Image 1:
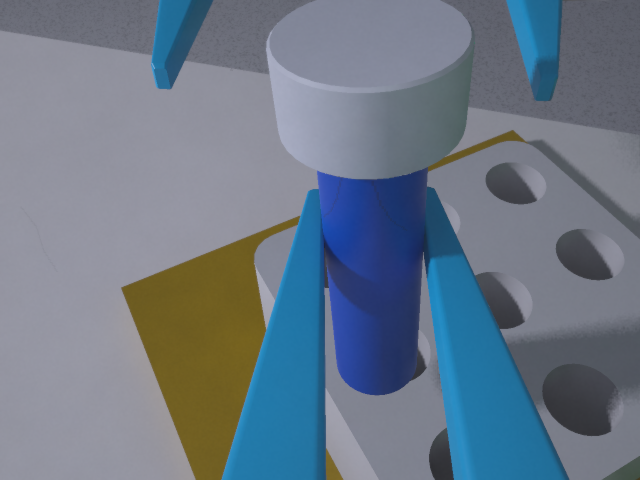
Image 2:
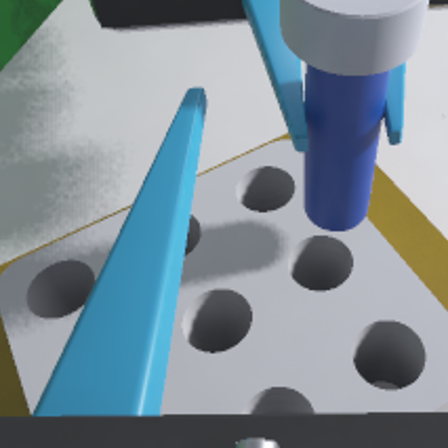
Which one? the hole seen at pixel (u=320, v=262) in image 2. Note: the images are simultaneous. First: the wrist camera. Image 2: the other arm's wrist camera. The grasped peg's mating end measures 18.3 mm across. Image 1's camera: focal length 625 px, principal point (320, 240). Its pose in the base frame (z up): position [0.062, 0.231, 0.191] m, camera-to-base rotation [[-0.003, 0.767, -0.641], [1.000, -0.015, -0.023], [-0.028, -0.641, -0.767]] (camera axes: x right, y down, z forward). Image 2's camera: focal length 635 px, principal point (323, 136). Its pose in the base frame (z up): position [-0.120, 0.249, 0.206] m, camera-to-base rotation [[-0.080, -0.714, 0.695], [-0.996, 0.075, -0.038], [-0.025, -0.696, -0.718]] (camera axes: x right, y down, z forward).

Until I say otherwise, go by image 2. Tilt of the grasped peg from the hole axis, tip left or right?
Left
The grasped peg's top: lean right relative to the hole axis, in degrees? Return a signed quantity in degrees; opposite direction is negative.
3
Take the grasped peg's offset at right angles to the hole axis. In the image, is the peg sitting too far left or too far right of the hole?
Right
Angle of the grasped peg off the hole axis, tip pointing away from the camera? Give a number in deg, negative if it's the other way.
5
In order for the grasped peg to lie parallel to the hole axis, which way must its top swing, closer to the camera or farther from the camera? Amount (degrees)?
Farther, 5°
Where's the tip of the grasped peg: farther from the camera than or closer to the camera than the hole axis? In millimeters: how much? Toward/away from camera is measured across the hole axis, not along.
Farther, 10 mm
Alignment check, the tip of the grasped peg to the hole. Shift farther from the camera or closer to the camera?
Closer
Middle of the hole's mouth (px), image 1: (393, 350)
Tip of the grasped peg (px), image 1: (376, 360)
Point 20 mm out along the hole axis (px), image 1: (399, 306)
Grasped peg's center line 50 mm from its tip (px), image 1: (372, 195)
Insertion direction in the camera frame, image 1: [0.03, 0.64, 0.77]
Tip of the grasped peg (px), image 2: (336, 203)
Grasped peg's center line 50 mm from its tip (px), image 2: (346, 79)
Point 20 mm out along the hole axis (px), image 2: (318, 220)
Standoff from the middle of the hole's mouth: 13 mm
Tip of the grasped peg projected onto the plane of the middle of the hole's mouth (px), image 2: (336, 231)
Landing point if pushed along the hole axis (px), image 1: (374, 387)
